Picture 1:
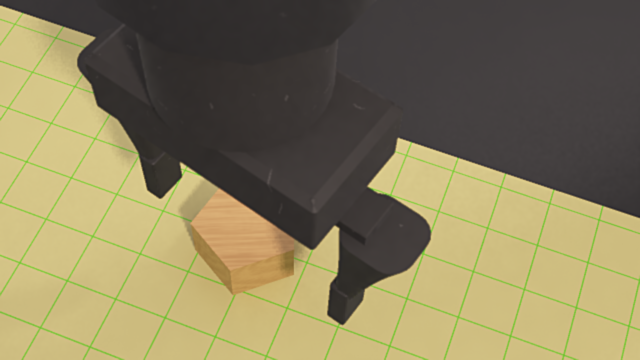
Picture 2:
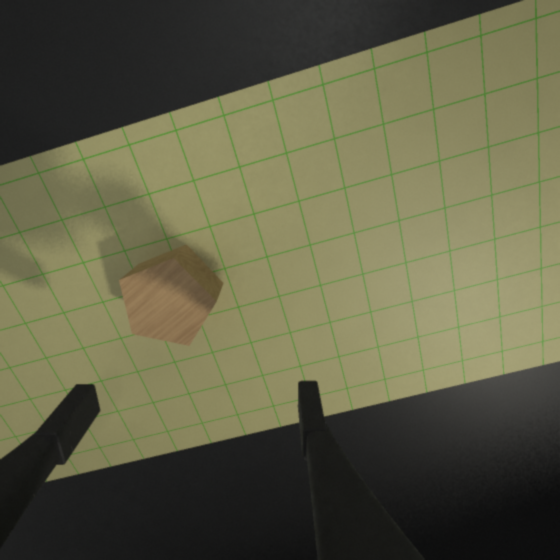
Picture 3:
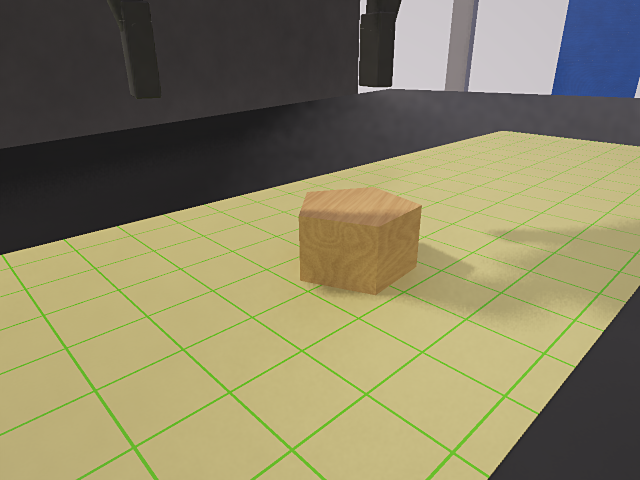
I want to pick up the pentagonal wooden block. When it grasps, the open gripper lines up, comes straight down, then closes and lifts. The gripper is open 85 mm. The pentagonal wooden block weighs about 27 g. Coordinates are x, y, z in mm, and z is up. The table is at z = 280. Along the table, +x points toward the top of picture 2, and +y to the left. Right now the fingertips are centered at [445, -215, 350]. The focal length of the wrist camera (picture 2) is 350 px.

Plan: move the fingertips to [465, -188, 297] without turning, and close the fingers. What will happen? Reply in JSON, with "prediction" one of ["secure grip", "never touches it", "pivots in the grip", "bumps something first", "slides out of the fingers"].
{"prediction": "secure grip"}

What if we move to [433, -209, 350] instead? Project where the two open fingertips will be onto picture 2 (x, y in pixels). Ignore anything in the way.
[91, 420] and [285, 417]

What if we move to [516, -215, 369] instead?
[26, 249] and [305, 246]
